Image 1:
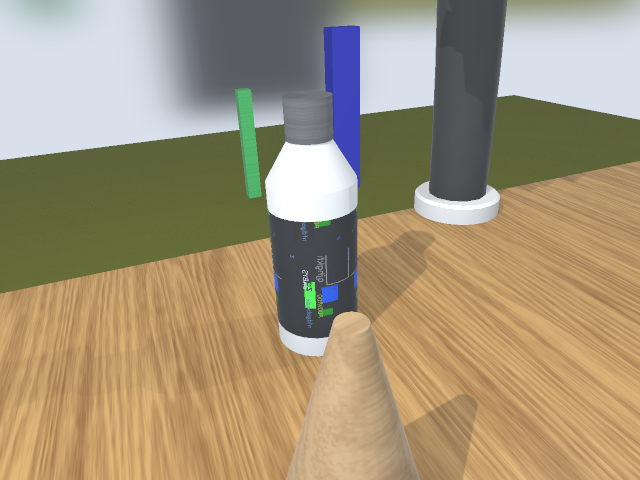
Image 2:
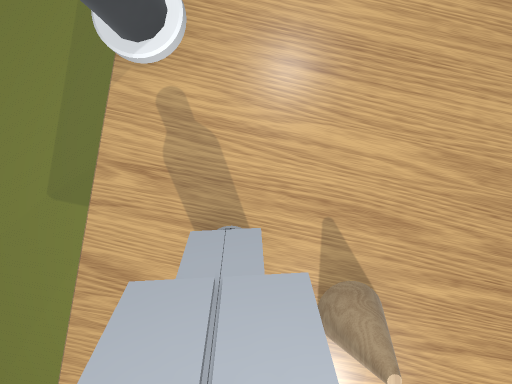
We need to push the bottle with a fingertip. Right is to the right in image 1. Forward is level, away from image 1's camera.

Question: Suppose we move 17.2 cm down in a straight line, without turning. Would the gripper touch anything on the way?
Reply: No
